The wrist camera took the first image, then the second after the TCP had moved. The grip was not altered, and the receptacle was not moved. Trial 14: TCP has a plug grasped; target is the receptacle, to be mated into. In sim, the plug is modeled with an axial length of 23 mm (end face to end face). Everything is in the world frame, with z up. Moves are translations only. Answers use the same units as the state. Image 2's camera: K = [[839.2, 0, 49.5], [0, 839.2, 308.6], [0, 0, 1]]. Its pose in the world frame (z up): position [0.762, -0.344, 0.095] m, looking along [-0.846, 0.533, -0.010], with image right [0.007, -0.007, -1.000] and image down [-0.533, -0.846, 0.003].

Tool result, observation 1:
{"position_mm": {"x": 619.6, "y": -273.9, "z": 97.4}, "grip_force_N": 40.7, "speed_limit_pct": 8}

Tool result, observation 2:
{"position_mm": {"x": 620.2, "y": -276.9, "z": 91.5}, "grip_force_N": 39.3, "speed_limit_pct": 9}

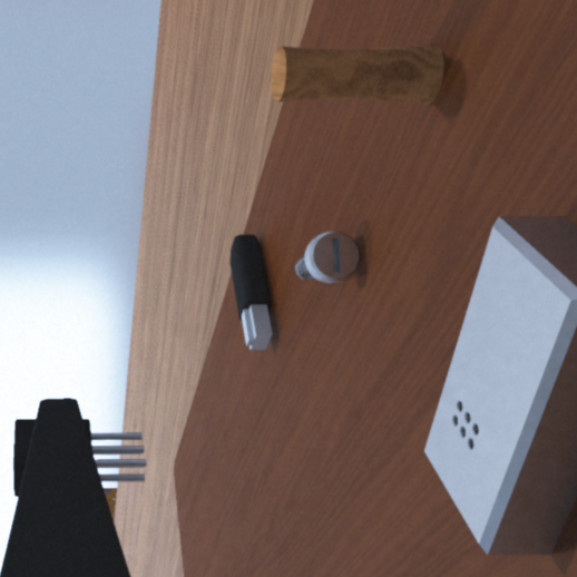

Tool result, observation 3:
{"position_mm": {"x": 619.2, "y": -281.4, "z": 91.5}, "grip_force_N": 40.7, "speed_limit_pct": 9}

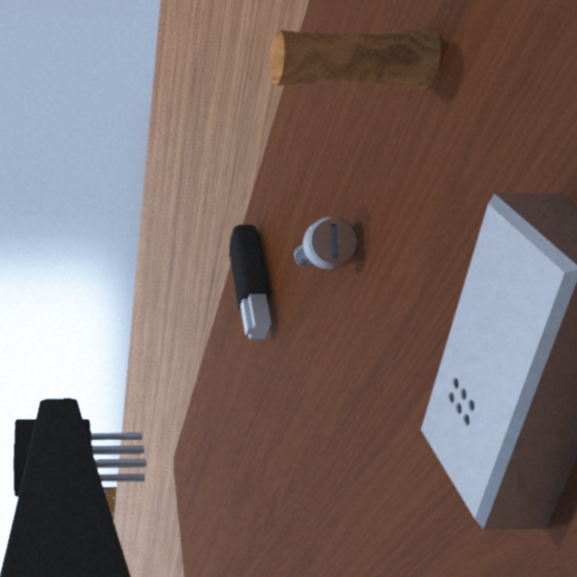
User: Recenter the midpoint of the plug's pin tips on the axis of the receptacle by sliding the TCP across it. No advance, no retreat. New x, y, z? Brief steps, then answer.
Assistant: Now at {"x": 619.2, "y": -281.4, "z": 91.5}
Move by {"x": -6.8, "y": 13.9, "z": 0.0}
x: 619.2 - 6.8 = 612.4
y: -281.4 + 13.9 = -267.5
z: 91.5 + 0.0 = 91.5
So: {"x": 612.4, "y": -267.5, "z": 91.5}
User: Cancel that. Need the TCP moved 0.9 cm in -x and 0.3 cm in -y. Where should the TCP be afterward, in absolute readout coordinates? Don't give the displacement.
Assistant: {"x": 610.2, "y": -284.4, "z": 91.5}
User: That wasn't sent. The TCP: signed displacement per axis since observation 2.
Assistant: {"x": -1.0, "y": -4.5, "z": 0.0}
